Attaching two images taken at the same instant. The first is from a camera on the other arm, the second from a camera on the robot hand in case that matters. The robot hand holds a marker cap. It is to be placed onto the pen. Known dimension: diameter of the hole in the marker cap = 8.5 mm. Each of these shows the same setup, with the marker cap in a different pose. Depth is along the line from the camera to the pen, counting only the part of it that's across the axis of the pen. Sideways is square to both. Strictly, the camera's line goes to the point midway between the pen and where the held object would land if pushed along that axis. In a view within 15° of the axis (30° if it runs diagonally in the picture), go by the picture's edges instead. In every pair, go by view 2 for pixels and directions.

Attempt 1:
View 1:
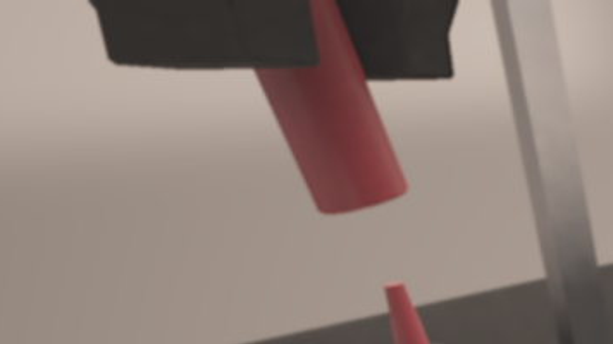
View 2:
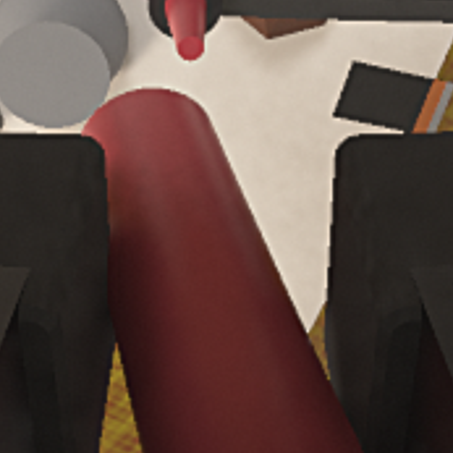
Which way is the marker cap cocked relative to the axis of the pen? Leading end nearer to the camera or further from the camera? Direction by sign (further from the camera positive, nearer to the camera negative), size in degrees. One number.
-1
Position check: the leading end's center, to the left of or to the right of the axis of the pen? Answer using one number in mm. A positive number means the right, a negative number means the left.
-4.1
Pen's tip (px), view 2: (190, 48)
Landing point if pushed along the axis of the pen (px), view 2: (144, 85)

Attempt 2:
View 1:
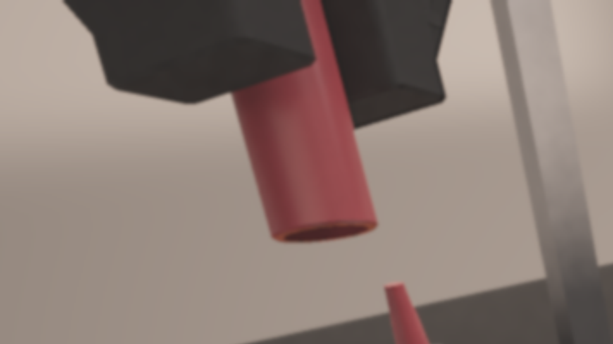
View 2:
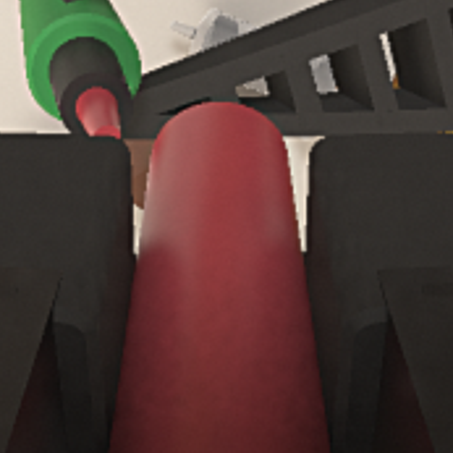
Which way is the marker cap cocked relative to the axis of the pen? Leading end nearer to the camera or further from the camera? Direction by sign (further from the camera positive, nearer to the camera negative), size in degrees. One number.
-1
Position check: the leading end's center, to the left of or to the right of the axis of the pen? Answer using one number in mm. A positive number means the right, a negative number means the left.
7.2
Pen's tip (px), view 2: (107, 138)
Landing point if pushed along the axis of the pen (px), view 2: (200, 132)

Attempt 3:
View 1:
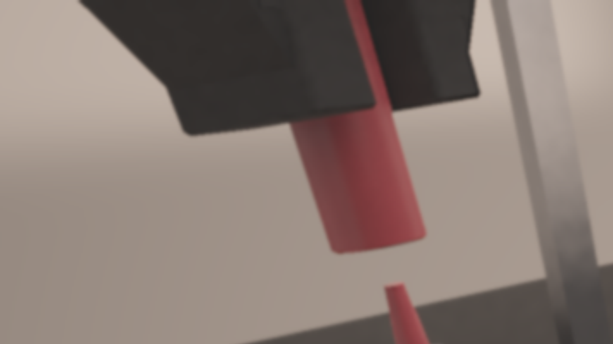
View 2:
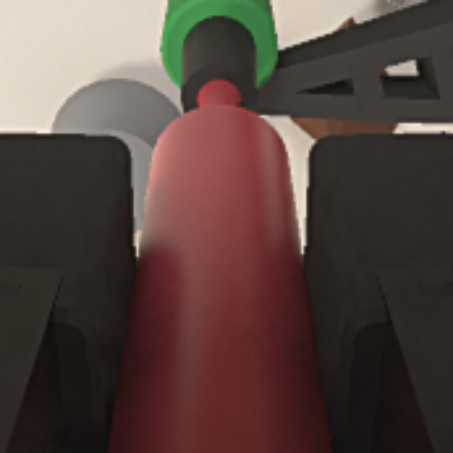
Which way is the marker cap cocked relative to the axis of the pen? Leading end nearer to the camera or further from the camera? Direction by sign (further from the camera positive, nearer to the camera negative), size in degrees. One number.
0
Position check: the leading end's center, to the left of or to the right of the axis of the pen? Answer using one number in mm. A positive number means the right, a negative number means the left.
0.1
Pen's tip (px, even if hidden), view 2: (219, 140)
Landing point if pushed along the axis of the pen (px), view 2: (220, 140)
